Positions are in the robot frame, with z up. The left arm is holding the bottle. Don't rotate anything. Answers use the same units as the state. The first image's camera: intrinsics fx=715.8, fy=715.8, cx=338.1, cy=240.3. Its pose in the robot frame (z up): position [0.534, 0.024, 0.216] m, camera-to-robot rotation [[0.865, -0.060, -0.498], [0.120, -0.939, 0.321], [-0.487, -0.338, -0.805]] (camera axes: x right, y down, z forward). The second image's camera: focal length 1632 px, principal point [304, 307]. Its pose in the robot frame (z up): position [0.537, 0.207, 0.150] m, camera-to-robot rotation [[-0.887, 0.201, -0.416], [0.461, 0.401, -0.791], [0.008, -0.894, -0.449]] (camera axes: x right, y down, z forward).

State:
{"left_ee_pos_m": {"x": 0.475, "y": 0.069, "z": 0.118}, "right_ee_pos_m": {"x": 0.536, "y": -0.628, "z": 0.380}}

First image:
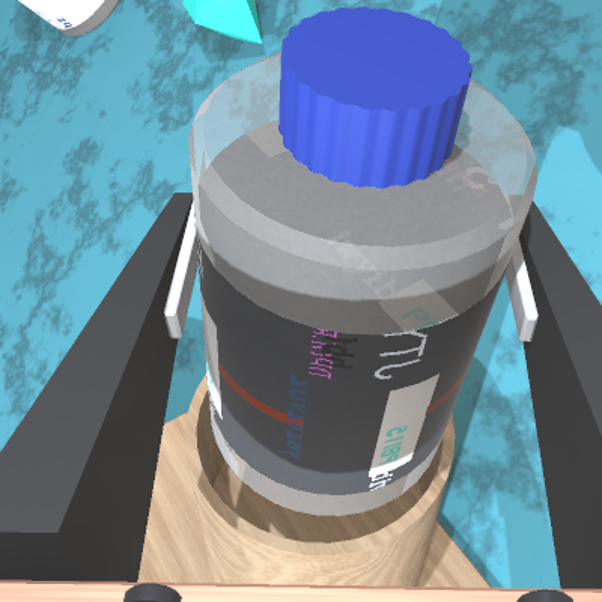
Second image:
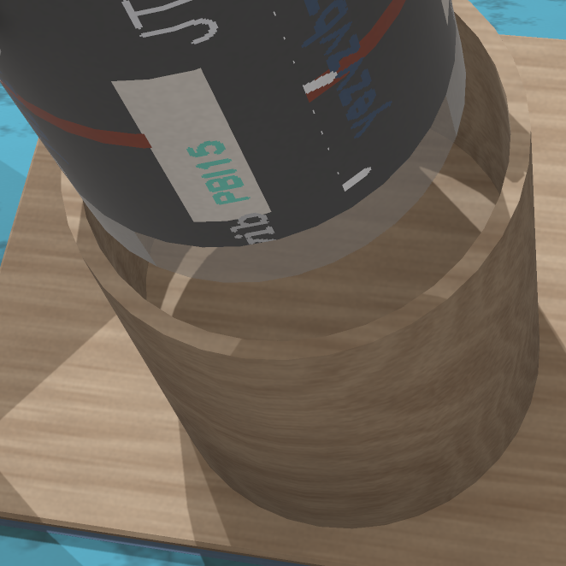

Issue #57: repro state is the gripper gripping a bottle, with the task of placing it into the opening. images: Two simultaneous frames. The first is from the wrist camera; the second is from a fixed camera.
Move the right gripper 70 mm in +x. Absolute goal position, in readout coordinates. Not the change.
{"x": 0.606, "y": -0.628, "z": 0.380}

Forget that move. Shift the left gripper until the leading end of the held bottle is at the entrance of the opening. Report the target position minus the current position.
{"x": -0.005, "y": -0.003, "z": -0.006}
